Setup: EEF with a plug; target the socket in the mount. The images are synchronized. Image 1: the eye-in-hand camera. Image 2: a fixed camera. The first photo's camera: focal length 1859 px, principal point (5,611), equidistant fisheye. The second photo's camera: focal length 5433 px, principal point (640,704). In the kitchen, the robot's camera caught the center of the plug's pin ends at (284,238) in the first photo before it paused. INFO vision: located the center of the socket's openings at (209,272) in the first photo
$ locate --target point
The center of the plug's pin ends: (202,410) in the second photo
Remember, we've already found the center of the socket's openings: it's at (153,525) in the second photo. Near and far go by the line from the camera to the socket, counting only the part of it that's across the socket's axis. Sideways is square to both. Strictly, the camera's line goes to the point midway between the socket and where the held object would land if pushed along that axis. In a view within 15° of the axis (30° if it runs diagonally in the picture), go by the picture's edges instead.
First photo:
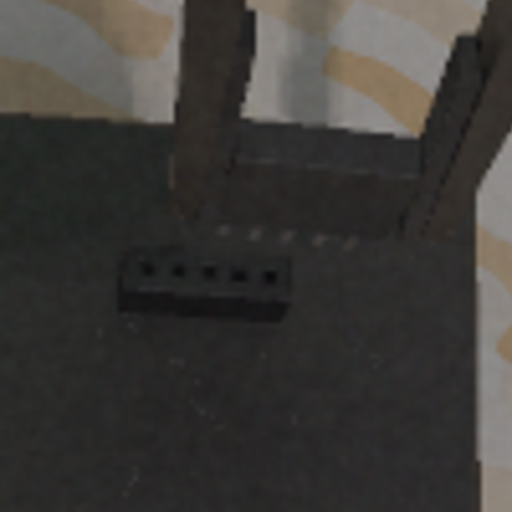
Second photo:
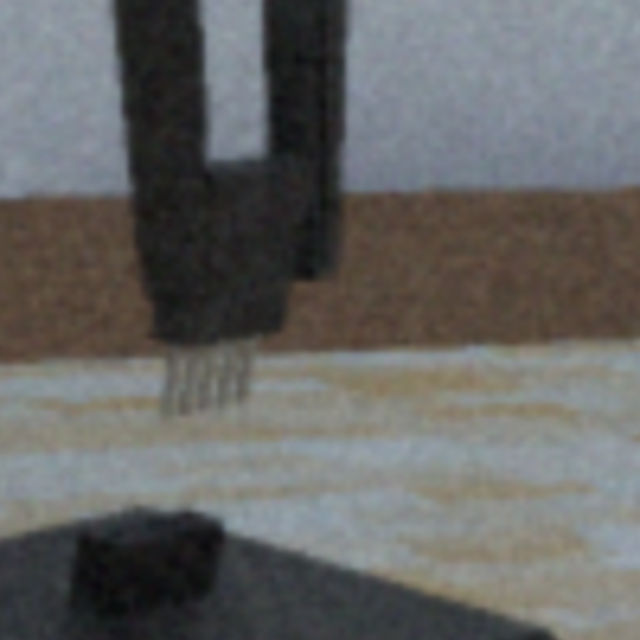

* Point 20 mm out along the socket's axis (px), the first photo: (233,204)
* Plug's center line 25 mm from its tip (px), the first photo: (328,152)
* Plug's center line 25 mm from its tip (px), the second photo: (246,176)
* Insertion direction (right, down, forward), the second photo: [-0.17, 0.95, 0.27]
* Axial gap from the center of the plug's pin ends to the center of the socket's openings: 11 mm
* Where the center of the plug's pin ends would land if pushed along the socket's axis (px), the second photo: (186,515)
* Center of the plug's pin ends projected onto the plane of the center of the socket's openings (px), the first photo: (268,274)
